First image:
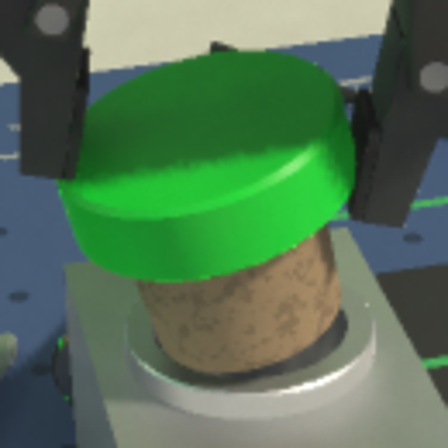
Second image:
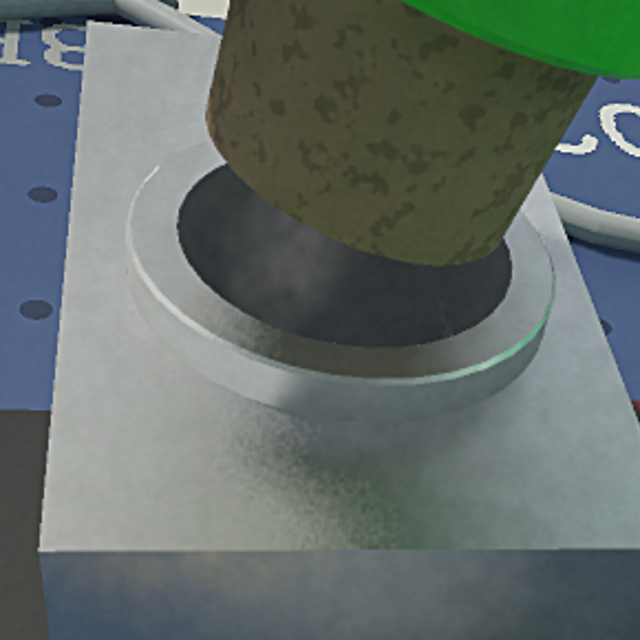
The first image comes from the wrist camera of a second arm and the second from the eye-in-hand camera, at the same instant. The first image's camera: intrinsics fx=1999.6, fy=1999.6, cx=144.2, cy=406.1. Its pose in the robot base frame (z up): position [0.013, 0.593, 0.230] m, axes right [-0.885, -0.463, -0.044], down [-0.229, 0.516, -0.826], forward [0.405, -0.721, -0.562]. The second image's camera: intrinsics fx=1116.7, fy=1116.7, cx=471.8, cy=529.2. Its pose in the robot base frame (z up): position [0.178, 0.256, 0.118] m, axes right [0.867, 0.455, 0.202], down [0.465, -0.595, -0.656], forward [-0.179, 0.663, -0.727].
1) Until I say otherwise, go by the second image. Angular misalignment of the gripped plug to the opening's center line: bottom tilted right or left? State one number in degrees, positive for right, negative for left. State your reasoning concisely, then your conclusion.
Bottom at (361, 165)
10 mm back along its center line: (399, 71)
If it were straight, that would be at (376, 67)
The difference has a component of 24.2 px right
At about 11.14 px/mm, that's 24.2 / 11.14 = 2.2 mm
Its rear end leans asin(2.2 / 10) = 13° that way, so its bottom points left
Final answer: -13
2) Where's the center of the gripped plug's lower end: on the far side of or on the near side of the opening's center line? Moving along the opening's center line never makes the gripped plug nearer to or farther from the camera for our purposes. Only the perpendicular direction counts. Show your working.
The second image: bottom at (361, 165), opening at (349, 238)
The first image: bottom at (248, 312), opening at (249, 324)
Let g be the gap along the axis, d the offset away from the second image's camera, and s the offset to the right in the second image
s ≈ 0.1 mm
In the second image it looks 6.9 mm out along the axis: 0.83 g + 0.56 d = 6.9
In the first image it looks 1.9 mm out along the axis: 0.85 g - 0.53 d - 0.01 s = 1.9
Solving: g = 5.2 mm, d = 4.7 mm
Final answer: far side
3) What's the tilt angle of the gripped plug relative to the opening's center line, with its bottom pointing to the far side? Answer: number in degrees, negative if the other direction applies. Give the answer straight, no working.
-4
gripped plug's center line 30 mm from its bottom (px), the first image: (203, 158)
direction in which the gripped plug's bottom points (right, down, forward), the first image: [0.26, 0.76, 0.60]
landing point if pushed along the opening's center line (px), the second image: (354, 212)
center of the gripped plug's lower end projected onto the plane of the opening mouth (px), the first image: (249, 339)
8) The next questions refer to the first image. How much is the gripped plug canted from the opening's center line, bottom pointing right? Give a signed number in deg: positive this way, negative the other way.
12
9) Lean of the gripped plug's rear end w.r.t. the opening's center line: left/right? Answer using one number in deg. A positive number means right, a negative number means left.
-12
